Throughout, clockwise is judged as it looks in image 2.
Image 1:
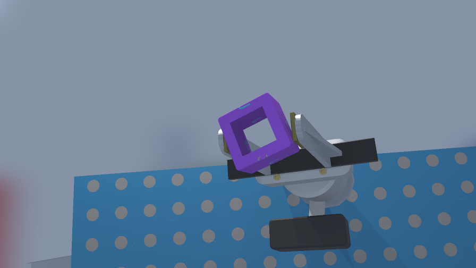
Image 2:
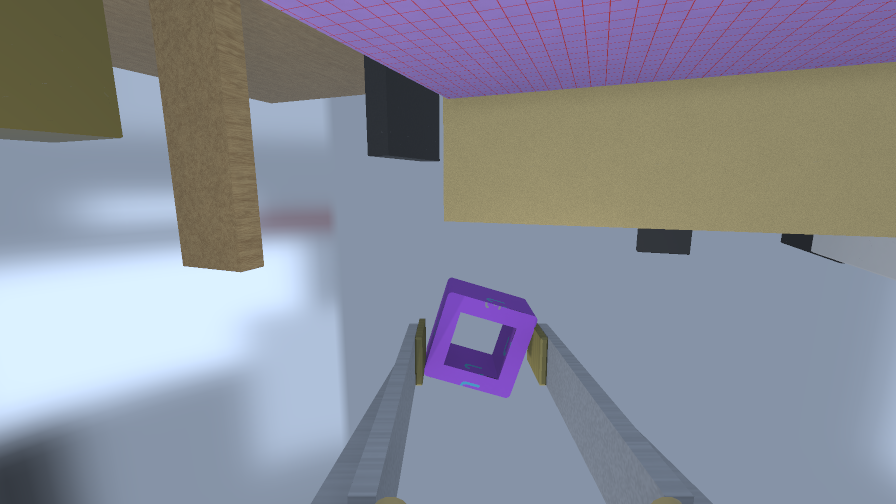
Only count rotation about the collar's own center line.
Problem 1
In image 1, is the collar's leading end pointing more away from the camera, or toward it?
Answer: Toward
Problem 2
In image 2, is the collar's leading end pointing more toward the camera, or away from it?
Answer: Away
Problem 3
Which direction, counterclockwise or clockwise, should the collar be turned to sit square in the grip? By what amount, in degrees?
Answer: Counterclockwise, 17°
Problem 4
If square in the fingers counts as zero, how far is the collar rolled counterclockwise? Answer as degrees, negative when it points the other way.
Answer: -17
